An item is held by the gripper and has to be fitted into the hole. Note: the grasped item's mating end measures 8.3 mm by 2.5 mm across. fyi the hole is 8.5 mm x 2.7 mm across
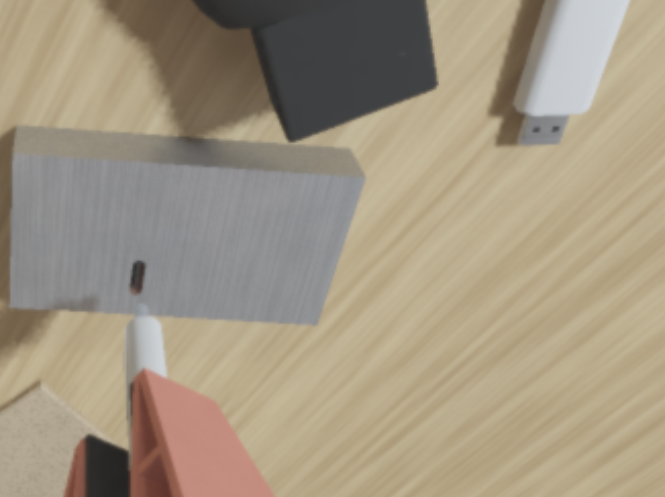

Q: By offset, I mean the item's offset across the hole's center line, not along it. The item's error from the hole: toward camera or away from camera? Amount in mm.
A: Away from camera, 1 mm.
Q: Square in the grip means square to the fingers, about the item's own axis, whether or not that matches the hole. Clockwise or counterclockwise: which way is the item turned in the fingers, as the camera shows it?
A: counterclockwise
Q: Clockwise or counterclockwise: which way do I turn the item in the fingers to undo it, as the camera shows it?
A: clockwise
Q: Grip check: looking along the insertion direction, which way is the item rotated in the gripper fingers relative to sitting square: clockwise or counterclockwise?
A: Counterclockwise
